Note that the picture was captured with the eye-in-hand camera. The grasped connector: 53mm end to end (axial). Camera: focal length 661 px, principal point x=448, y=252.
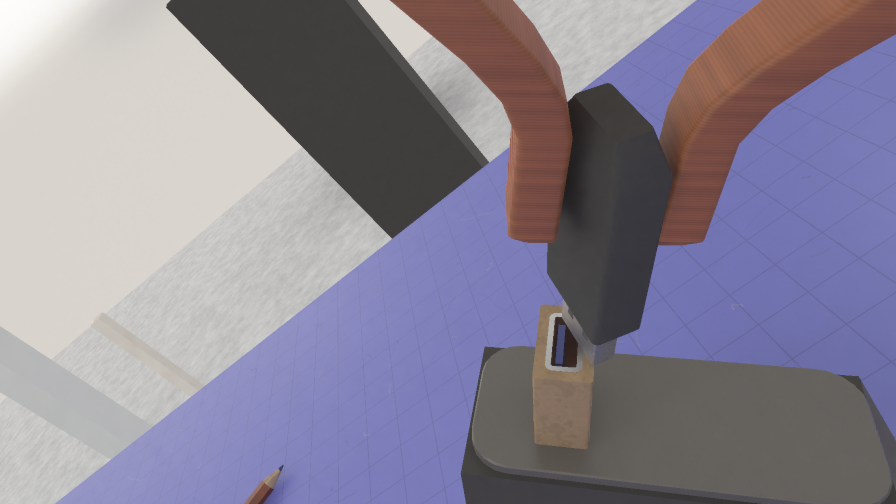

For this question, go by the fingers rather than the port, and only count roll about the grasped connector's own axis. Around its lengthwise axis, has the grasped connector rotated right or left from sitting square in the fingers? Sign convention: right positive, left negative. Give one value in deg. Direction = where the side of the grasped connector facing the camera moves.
23
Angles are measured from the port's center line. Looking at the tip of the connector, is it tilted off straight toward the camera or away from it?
Away
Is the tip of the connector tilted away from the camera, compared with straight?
Yes
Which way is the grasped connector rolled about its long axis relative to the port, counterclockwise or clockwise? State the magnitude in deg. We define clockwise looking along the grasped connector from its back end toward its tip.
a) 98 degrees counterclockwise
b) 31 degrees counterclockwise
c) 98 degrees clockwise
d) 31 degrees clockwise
b
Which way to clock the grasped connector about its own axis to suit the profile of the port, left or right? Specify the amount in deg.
Left, 31 degrees
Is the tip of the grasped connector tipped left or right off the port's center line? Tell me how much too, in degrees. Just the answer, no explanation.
Left, 2 degrees
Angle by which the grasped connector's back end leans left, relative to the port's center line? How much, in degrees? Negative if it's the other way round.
-2
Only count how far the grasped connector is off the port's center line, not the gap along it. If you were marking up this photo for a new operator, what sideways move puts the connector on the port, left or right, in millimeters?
Left, 4.0 mm
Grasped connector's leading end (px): x=587, y=337
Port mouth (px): x=565, y=341
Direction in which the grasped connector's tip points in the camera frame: [0.10, 0.64, 0.76]
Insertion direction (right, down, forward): [0.10, 0.74, 0.66]
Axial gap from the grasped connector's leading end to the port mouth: 1.7 mm
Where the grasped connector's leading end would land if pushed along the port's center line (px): x=586, y=342
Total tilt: 8 degrees
